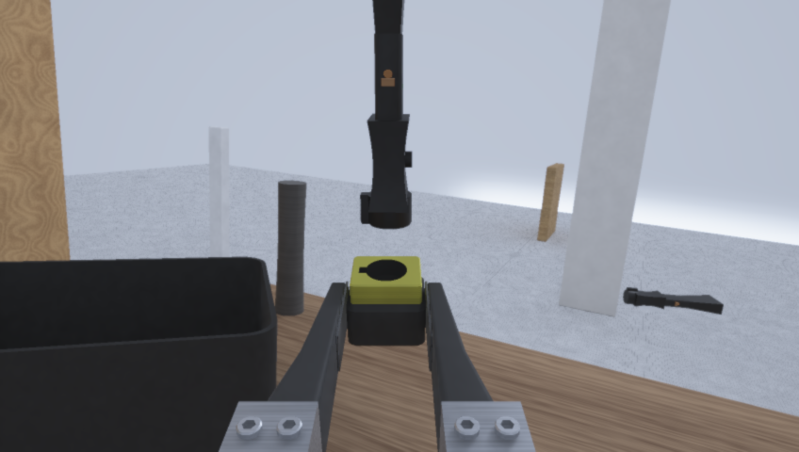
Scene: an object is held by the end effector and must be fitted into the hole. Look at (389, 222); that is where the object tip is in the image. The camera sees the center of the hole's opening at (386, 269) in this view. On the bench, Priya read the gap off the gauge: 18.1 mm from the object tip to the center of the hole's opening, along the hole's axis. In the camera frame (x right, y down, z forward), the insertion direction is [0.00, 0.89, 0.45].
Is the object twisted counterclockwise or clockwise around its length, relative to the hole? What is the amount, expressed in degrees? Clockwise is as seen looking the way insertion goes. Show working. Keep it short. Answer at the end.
Across its tip, its midline runs from (366, 222) to (413, 223)
Matched to the hole, that would run from (365, 222) to (413, 222)
So it's rolled about 2° clockwise
=> clockwise, 2 deg
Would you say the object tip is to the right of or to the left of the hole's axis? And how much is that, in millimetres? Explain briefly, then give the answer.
Tip at (389, 222), hole at (386, 269)
Gap along the axis ≈ 18.1 mm
Pushed straight in, it lands at (390, 273)
Its miss has a component of 4.0 px right
Scale that way ≈ 3.11 px/mm
Offset = 4.0 / 3.11 = 1.3 mm
=> right, 1.3 mm
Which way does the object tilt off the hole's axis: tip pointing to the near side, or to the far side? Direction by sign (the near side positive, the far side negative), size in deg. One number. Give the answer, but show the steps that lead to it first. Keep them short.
If it were straight, the object would be seen about 64° from end-on
It's seen about 72° from end-on
Its back end leans 72 - 64 = 8° to the far side, so its tip points to the near side
=> 8
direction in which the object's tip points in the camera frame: [0.00, 0.95, 0.31]
